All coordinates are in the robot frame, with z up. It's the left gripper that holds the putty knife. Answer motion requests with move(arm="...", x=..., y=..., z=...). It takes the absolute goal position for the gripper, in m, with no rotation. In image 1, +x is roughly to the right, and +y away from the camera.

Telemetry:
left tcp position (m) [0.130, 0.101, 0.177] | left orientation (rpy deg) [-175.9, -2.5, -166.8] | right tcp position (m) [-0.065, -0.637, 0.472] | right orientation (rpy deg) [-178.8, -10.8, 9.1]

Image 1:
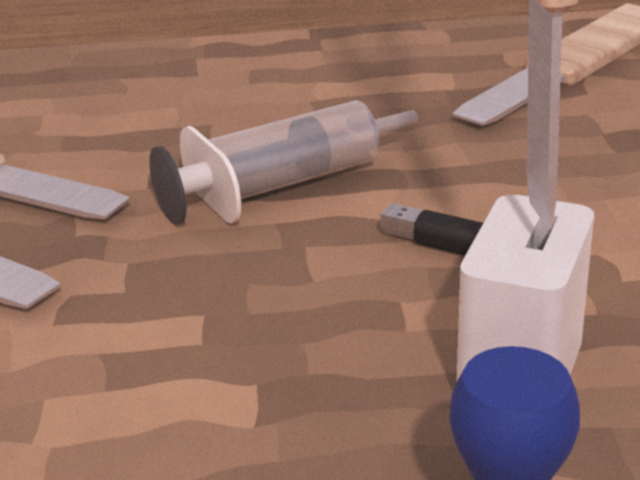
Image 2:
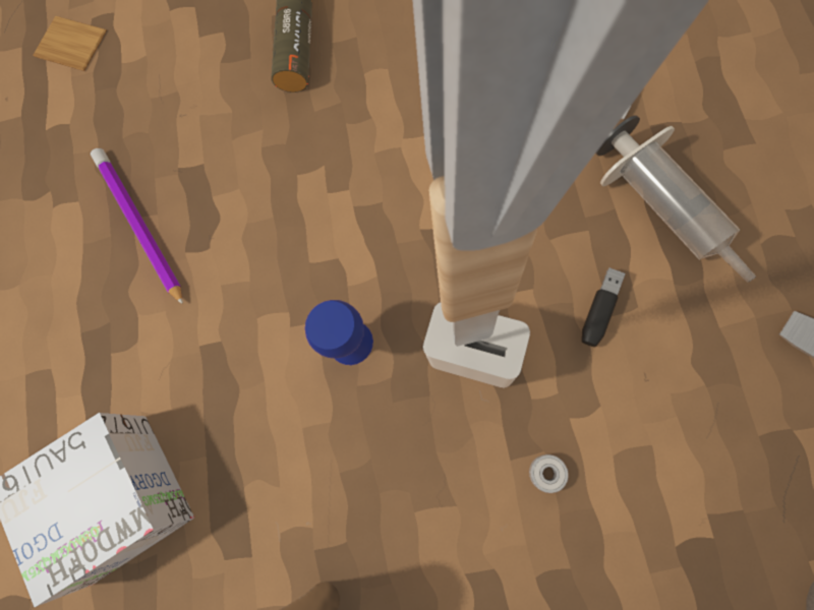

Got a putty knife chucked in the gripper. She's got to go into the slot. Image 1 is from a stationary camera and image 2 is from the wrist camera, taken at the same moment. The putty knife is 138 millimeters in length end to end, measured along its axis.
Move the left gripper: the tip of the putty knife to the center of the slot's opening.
move(arm="left", x=0.131, y=0.107, z=0.169)
